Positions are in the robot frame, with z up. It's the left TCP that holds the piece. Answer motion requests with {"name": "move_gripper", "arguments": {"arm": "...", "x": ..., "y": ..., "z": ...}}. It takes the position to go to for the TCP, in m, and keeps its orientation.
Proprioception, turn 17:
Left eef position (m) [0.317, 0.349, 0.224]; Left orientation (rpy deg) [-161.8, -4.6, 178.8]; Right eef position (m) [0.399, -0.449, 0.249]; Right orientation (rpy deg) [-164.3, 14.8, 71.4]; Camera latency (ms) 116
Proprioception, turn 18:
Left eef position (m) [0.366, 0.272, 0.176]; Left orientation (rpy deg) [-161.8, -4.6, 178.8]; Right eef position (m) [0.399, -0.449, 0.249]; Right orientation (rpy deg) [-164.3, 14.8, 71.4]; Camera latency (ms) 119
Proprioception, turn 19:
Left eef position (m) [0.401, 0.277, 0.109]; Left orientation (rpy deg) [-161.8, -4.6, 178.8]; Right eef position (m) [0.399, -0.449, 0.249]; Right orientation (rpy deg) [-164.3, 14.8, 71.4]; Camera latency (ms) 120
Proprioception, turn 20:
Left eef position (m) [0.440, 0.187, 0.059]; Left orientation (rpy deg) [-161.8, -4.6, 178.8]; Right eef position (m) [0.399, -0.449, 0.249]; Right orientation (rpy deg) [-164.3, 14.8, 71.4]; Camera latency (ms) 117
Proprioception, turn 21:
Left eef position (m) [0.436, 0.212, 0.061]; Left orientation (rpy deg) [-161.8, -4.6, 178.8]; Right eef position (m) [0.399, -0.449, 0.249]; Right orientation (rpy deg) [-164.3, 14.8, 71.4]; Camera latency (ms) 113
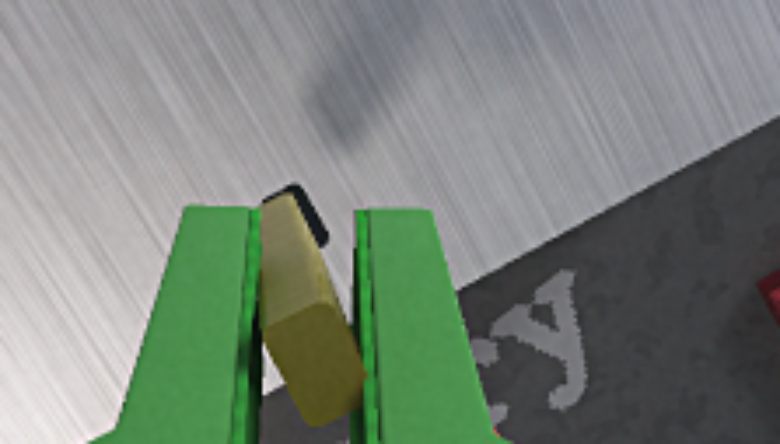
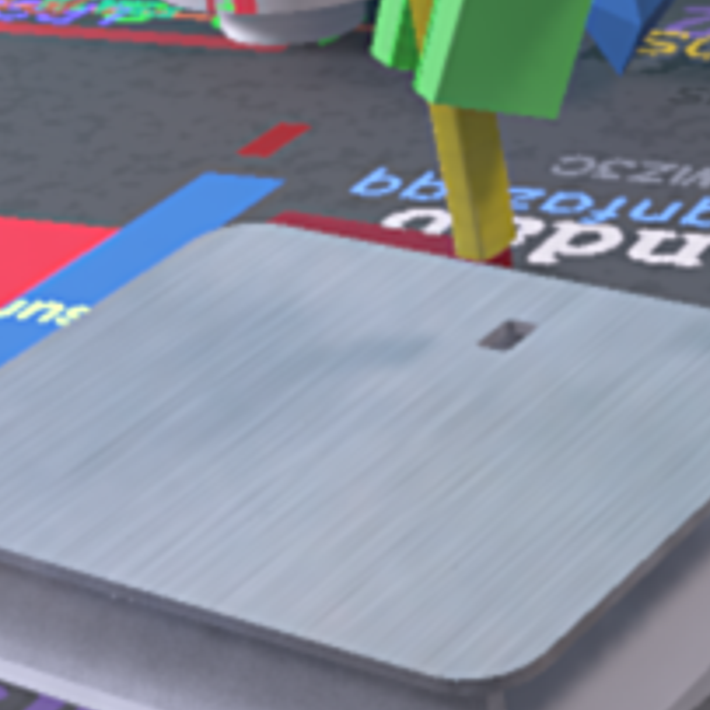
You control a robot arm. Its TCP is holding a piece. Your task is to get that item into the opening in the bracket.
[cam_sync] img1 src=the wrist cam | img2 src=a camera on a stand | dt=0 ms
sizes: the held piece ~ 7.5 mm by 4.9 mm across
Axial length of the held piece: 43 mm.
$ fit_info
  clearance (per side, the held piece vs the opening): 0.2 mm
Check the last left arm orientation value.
[-161.8, -4.6, 178.8]

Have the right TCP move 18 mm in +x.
{"name": "move_gripper", "arguments": {"arm": "right", "x": 0.417, "y": -0.449, "z": 0.249}}
